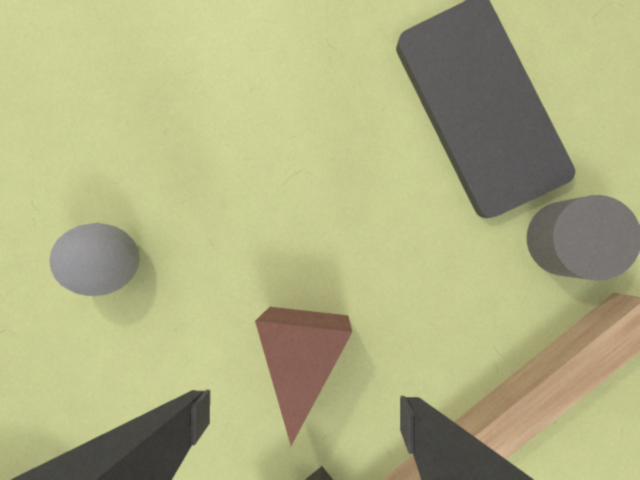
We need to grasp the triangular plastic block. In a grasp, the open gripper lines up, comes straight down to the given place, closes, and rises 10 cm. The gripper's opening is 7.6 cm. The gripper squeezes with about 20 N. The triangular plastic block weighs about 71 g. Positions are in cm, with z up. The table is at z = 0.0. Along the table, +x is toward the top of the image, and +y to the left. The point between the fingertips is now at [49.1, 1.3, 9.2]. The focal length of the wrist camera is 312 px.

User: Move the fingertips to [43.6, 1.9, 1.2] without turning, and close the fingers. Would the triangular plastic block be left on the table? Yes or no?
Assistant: Yes

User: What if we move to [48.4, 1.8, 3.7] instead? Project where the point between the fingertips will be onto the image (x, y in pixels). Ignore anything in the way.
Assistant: [304, 371]
